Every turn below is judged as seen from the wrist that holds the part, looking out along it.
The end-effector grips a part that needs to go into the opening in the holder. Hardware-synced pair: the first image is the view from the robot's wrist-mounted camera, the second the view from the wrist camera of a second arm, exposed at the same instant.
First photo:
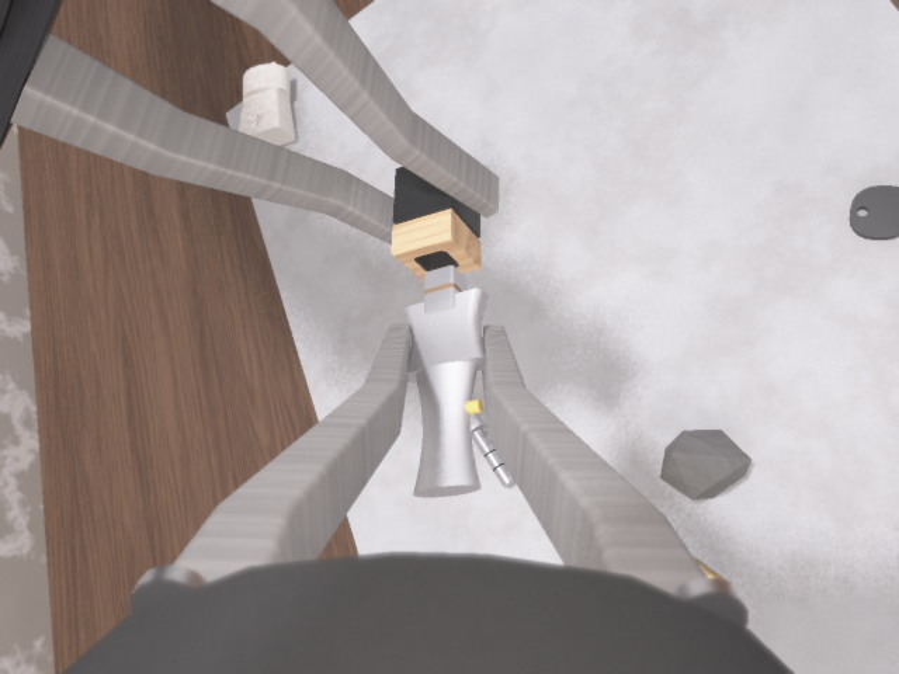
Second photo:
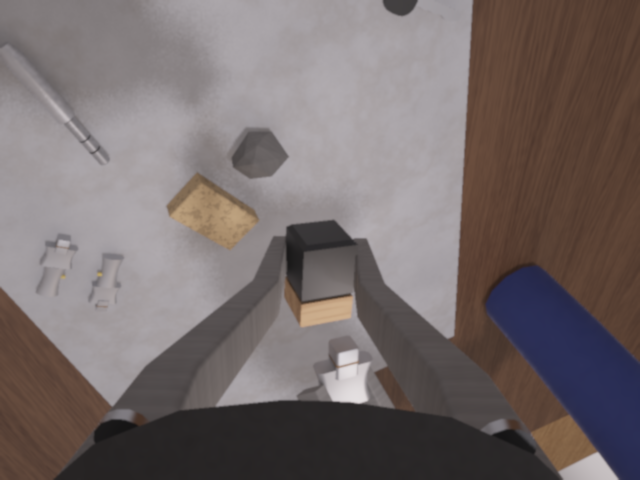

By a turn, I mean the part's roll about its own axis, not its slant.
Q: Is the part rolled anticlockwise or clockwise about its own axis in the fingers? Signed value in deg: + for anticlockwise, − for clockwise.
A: 28
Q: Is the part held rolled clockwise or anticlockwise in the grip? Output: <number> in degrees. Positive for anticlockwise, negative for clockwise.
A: 28
